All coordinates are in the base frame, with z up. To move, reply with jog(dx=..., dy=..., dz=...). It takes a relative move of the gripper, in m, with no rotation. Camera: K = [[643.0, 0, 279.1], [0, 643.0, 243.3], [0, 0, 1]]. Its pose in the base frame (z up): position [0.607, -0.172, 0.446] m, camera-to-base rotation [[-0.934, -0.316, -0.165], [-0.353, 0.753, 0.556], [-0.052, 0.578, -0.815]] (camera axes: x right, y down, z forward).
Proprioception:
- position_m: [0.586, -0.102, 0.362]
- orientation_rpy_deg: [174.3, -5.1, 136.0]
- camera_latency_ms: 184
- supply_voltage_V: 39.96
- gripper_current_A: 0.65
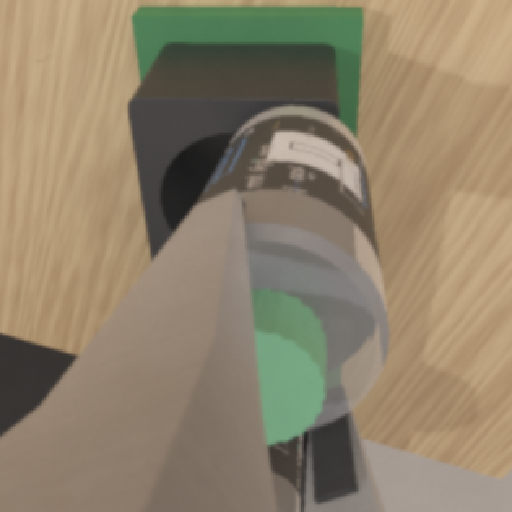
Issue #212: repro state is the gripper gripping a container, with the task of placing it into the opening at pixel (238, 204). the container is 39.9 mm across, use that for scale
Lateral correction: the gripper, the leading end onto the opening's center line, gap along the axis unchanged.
jog(dx=0.011, dy=0.018, dz=0.000)

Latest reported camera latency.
184 ms
